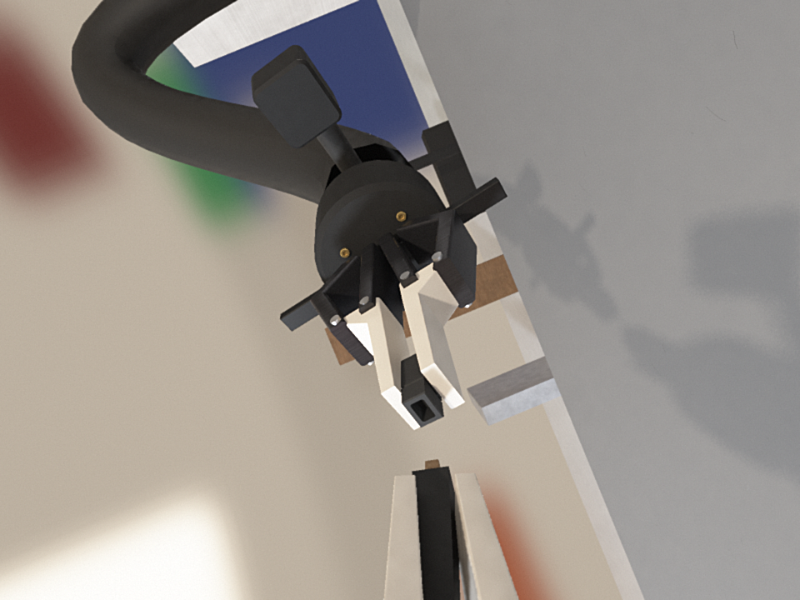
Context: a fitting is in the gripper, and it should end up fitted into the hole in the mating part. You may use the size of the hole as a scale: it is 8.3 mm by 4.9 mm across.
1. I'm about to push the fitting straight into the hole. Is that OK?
Not yet. Roll the fitting 20° counterclockwise, as seen from its tail end. Move the fitting 1.9 mm left and 2.9 mm closer to the camera. Then slide it straight in.
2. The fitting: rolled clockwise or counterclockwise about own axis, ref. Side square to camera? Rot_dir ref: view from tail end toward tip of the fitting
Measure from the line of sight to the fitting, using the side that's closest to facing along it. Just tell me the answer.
Counterclockwise
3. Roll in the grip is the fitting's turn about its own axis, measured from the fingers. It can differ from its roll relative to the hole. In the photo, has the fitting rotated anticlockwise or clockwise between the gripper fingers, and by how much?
It has rotated 10° anticlockwise between the fingers.
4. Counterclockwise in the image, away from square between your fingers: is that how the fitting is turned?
Yes
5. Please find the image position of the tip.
(433, 468)
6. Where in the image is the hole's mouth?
(422, 410)
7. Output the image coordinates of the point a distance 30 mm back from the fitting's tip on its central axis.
(440, 573)
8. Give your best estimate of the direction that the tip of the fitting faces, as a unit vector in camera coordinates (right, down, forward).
[0.01, -0.48, 0.88]
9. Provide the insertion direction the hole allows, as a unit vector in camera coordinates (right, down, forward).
[-0.01, -0.47, 0.88]
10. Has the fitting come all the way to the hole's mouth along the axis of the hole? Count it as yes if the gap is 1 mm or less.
No
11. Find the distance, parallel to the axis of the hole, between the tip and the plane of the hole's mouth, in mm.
21.0 mm
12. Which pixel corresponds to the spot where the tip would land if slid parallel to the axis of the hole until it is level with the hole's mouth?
(429, 417)
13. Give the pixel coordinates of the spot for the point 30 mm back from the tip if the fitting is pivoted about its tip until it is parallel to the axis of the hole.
(442, 572)
